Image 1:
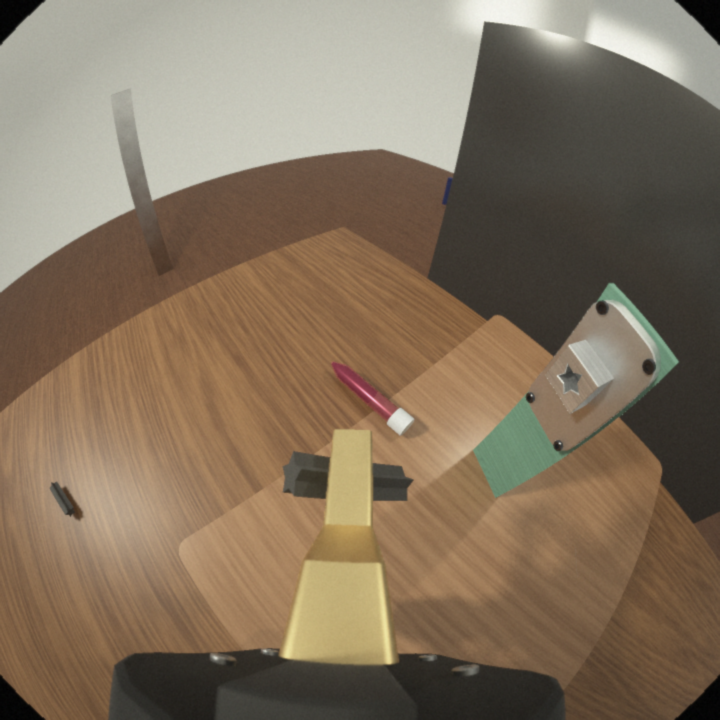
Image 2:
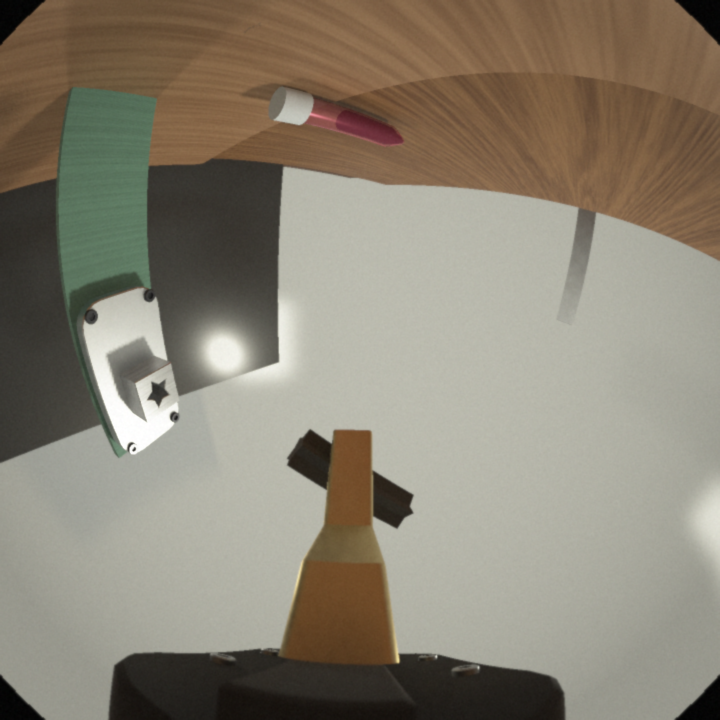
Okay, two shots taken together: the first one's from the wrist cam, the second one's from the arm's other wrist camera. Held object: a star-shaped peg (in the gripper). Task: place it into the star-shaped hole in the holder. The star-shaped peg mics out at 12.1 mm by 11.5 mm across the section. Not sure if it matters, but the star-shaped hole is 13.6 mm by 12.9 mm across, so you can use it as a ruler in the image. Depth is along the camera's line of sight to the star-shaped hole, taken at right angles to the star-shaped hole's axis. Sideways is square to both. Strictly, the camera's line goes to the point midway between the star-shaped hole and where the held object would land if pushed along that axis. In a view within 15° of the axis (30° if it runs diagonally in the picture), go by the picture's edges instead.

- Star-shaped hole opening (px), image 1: (569, 380)
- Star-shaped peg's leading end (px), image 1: (400, 484)
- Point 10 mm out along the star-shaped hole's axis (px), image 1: (556, 386)
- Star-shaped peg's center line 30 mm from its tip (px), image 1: (320, 478)
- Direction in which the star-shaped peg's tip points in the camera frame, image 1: [0.80, 0.30, 0.53]
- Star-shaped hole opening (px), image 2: (158, 392)
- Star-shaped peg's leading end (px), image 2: (296, 447)
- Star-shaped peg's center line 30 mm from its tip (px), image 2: (380, 499)
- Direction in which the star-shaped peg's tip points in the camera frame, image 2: [-0.79, -0.60, -0.15]
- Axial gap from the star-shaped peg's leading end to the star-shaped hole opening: 82.6 mm
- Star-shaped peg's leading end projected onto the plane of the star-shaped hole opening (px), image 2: (134, 374)
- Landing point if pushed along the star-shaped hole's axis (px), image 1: (563, 416)
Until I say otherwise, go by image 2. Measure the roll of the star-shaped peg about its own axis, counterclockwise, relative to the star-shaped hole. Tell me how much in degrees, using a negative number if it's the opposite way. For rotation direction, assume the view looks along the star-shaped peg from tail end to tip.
13
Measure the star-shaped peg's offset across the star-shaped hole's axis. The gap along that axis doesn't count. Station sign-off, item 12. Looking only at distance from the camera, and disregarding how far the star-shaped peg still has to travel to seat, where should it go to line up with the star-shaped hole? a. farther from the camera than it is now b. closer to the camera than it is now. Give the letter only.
a
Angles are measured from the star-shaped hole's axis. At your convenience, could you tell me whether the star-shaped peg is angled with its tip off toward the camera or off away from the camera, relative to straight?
Toward
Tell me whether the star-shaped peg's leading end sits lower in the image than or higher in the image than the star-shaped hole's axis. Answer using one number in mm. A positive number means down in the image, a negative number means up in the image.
-2.0
